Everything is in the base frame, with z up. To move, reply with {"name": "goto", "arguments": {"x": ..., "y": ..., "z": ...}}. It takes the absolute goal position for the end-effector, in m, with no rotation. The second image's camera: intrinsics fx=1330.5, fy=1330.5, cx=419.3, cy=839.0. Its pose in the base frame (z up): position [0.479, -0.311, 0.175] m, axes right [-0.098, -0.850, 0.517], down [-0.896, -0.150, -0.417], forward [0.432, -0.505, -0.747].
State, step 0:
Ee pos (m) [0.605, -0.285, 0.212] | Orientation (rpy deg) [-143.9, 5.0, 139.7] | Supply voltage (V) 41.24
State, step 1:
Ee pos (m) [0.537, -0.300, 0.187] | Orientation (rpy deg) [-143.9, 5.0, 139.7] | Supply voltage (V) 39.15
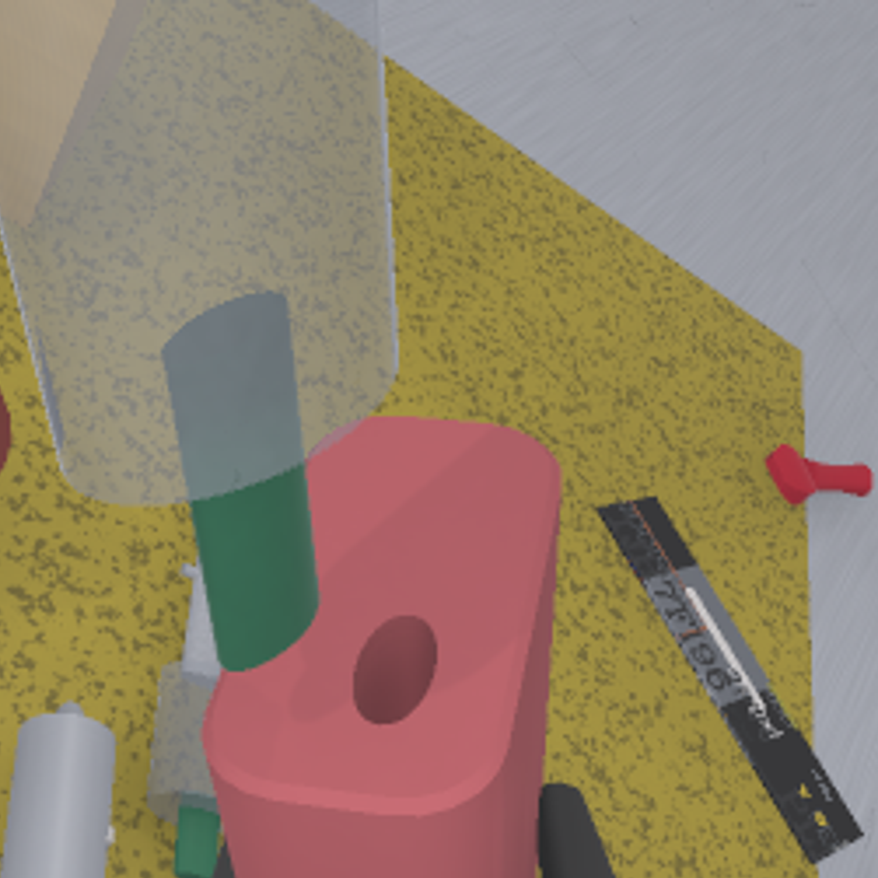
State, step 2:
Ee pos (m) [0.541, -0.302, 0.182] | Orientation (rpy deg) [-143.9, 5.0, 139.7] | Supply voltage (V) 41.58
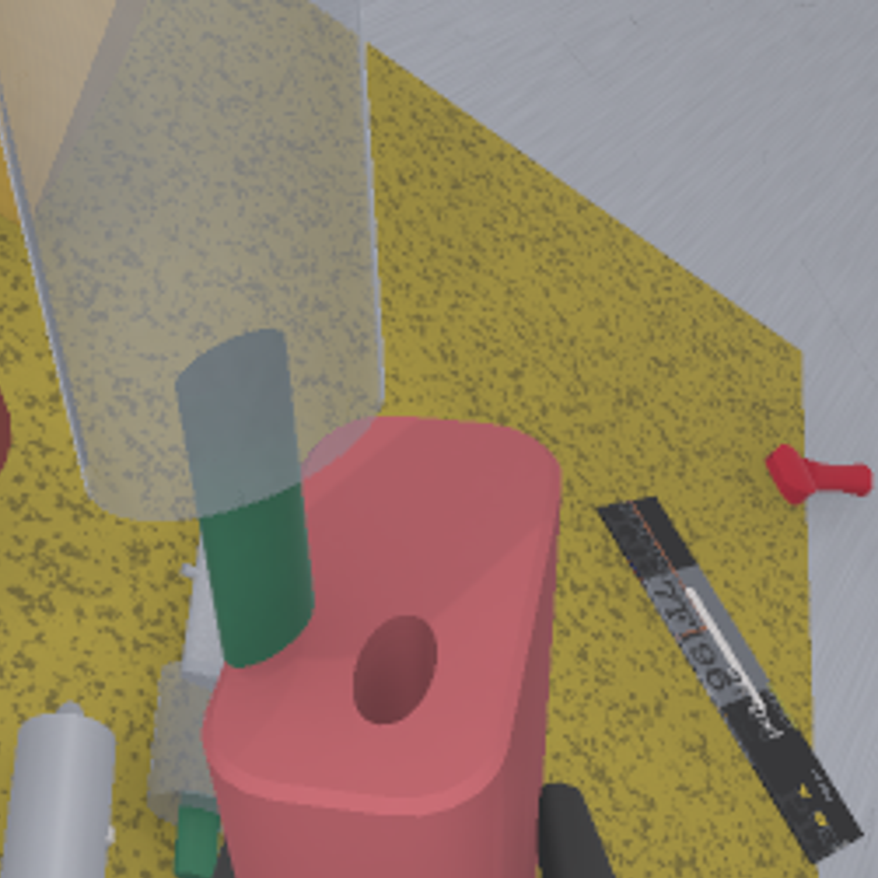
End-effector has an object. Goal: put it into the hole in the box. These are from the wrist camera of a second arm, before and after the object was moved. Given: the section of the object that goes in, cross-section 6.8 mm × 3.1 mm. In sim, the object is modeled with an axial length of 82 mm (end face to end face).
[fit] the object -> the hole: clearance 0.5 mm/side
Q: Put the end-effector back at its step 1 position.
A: {"name": "goto", "arguments": {"x": 0.537, "y": -0.300, "z": 0.187}}
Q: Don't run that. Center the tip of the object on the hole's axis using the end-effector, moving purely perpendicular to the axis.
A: {"name": "goto", "arguments": {"x": 0.539, "y": -0.307, "z": 0.186}}
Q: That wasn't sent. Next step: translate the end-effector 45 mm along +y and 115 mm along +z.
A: {"name": "goto", "arguments": {"x": 0.541, "y": -0.257, "z": 0.297}}
